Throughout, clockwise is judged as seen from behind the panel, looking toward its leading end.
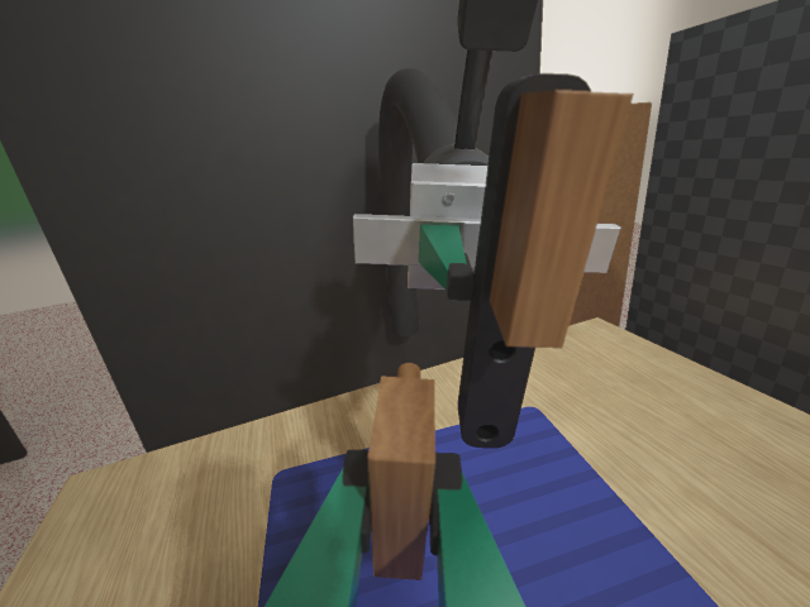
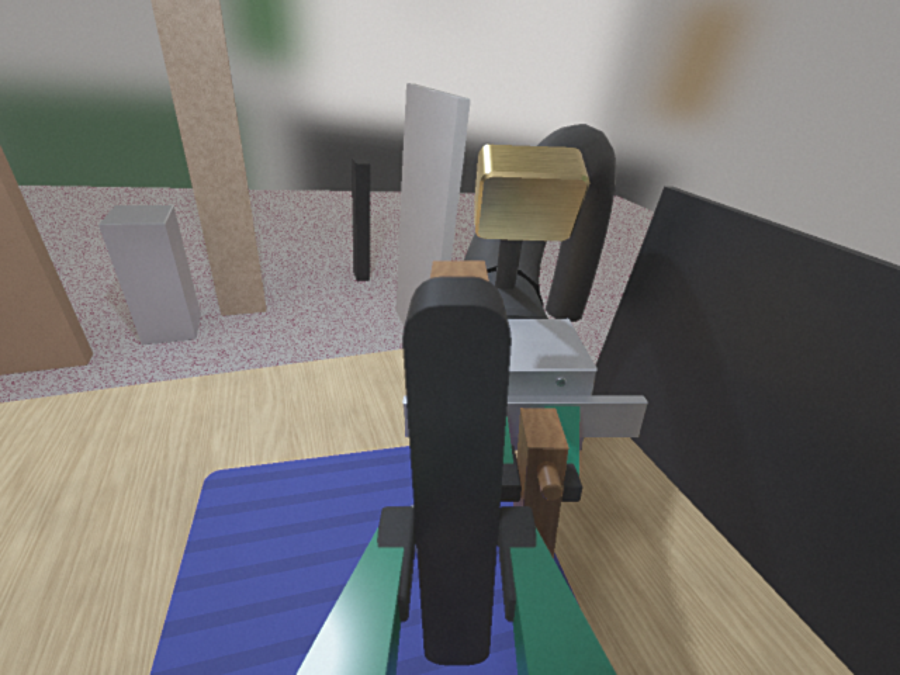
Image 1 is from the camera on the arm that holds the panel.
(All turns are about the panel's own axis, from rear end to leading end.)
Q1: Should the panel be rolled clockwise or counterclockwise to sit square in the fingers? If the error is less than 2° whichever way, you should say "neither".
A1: neither
